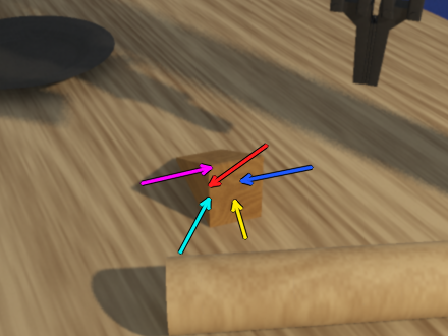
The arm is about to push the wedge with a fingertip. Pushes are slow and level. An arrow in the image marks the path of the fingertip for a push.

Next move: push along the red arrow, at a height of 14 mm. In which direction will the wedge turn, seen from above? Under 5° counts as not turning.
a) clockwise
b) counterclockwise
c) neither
b
